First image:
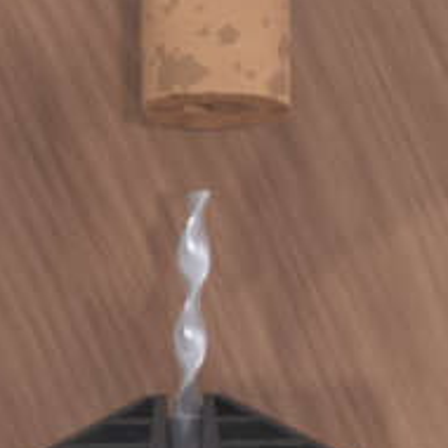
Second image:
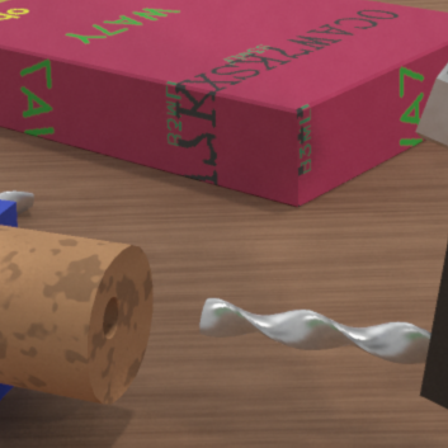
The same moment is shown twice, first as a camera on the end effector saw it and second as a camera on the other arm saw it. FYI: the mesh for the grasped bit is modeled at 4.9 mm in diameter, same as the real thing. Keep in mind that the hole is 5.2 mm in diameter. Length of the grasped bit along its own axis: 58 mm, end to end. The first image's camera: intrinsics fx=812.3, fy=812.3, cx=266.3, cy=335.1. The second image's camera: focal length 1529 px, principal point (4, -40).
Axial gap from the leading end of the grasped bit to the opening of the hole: 13.2 mm
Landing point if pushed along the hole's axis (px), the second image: (110, 300)
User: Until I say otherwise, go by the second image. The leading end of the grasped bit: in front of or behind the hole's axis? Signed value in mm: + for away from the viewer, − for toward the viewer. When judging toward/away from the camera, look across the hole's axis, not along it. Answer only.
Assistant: -1.1
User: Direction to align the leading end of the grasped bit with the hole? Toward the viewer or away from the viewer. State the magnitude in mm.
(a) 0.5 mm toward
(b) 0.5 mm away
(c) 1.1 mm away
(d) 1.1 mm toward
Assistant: c
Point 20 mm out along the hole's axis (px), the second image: (255, 342)
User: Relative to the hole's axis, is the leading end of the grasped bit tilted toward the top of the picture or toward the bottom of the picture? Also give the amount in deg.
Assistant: 2° down
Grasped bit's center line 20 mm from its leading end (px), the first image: (190, 330)
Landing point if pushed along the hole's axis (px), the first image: (196, 102)
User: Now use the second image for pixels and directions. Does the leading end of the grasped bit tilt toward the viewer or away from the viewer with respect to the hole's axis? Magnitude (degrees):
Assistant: 5° away
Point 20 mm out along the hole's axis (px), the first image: (197, 241)
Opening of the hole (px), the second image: (111, 317)
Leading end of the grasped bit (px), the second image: (204, 316)
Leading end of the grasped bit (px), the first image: (197, 193)
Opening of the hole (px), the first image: (195, 107)
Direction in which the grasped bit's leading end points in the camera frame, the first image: [0.04, -1.00, 0.06]
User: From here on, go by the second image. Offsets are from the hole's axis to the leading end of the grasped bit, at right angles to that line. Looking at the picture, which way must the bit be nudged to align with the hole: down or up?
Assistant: Down
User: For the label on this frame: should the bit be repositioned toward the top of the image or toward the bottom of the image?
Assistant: Bottom
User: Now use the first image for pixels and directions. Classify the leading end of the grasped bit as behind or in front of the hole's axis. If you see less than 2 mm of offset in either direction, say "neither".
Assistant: In front
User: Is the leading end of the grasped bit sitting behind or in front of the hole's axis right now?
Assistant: In front
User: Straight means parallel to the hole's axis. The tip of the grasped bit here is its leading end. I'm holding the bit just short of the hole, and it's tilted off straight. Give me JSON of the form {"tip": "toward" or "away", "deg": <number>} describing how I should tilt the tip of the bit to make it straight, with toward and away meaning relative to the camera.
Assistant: {"tip": "toward", "deg": 4}
